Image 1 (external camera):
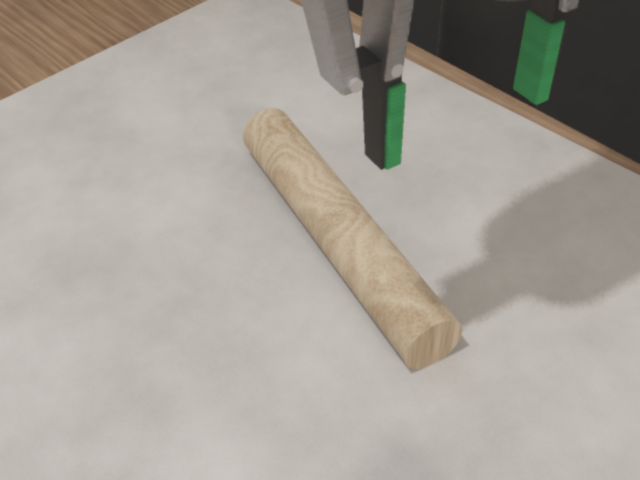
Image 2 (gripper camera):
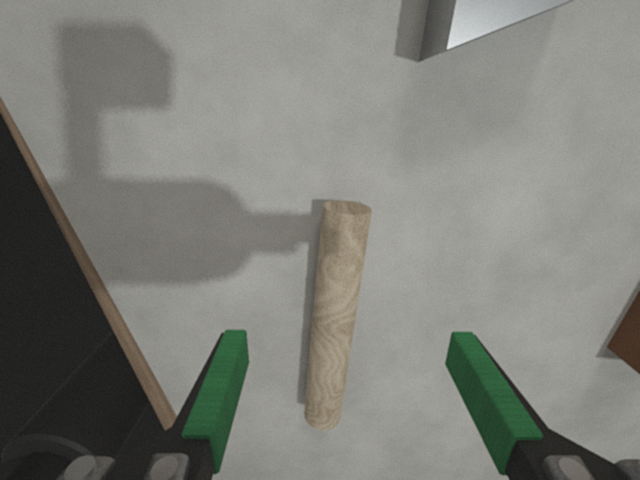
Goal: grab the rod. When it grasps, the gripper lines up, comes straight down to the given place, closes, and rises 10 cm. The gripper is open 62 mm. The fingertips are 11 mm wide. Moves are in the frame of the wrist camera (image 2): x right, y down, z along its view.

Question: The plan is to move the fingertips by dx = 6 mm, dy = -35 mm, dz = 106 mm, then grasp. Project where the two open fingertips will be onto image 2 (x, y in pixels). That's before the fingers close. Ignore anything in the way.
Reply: (295, 236) and (391, 237)

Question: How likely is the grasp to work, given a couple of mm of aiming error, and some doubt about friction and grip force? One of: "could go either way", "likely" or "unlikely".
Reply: could go either way

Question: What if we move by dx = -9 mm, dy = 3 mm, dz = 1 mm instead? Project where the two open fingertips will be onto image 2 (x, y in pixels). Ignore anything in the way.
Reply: (219, 354) and (416, 356)

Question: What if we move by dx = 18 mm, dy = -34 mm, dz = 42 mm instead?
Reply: (311, 237) and (450, 239)

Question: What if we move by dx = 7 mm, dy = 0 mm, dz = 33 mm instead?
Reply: (282, 319) and (431, 321)

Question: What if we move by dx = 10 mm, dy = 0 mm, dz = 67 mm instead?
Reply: (296, 304) and (415, 305)
